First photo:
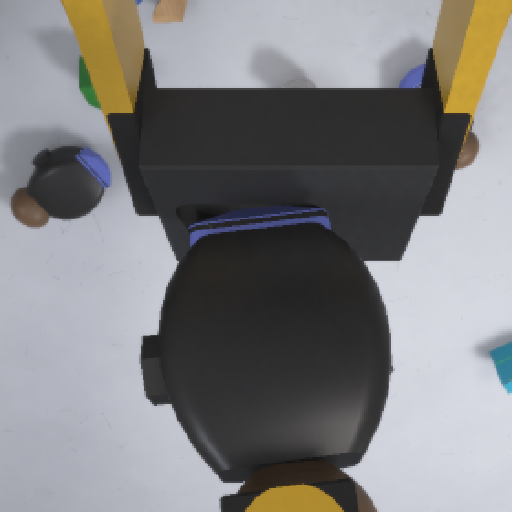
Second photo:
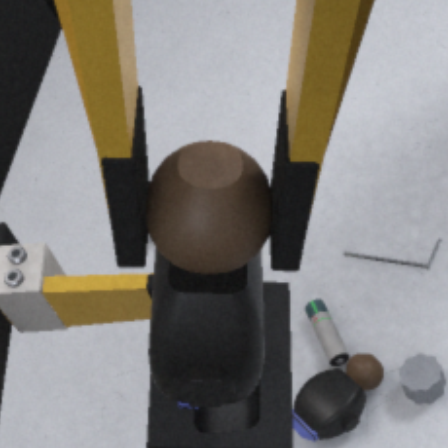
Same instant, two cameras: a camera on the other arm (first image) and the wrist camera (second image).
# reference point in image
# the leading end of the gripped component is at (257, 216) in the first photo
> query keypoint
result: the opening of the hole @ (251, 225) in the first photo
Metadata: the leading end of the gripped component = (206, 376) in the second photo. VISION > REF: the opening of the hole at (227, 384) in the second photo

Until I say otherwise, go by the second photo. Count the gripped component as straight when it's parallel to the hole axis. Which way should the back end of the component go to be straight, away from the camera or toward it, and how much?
Toward the camera, 7 degrees.

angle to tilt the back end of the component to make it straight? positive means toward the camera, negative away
+7°

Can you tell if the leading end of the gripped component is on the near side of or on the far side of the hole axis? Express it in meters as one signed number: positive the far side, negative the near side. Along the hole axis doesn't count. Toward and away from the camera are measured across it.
0.0006

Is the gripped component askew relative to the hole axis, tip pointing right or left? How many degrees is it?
Right, 4°

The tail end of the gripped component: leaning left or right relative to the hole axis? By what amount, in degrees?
Left, 4°
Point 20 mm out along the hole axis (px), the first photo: (249, 321)
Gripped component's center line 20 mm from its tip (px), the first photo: (270, 312)
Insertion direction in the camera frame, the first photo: [0.00, -0.96, 0.28]
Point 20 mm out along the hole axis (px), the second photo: (235, 349)
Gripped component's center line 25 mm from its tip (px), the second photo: (207, 318)
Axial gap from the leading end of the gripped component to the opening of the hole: 0.0009 m
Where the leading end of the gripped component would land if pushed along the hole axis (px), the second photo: (205, 378)
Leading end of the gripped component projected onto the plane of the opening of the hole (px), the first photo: (257, 211)
